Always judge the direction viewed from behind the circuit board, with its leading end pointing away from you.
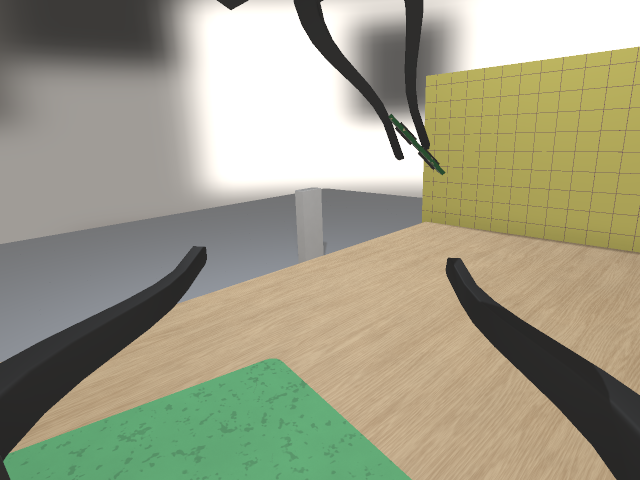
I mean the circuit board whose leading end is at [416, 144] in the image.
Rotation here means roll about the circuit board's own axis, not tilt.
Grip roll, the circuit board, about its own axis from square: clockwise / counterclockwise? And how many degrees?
Clockwise, 23°
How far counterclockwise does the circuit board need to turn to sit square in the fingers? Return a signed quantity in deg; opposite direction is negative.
23
